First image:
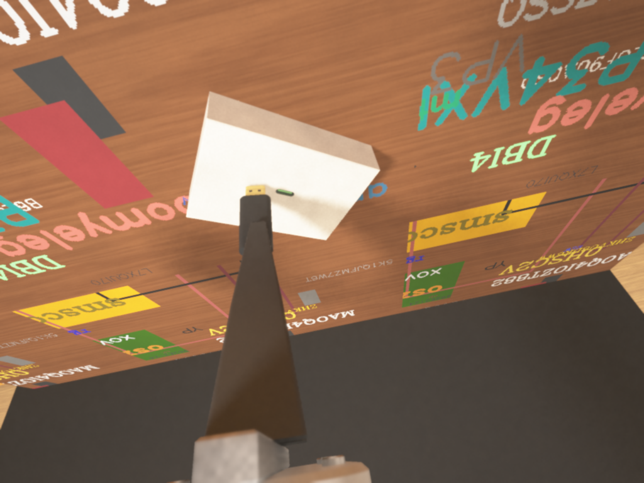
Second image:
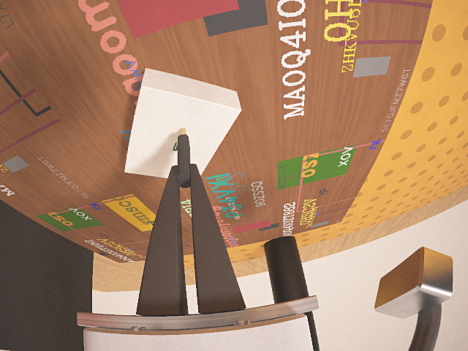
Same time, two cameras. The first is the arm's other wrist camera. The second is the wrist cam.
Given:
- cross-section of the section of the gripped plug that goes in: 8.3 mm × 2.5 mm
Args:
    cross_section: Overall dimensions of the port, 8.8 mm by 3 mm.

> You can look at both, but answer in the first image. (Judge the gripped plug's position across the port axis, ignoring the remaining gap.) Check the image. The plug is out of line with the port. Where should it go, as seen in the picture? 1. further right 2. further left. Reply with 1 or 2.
1
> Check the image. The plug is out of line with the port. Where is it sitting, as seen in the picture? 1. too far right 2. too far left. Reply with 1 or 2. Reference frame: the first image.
2
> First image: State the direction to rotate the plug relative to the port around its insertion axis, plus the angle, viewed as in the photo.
clockwise, 23.4°
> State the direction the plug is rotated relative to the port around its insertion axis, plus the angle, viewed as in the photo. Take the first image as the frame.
counterclockwise, 23.4°
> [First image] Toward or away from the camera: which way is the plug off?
Toward the camera
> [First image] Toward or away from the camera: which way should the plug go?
Away from the camera
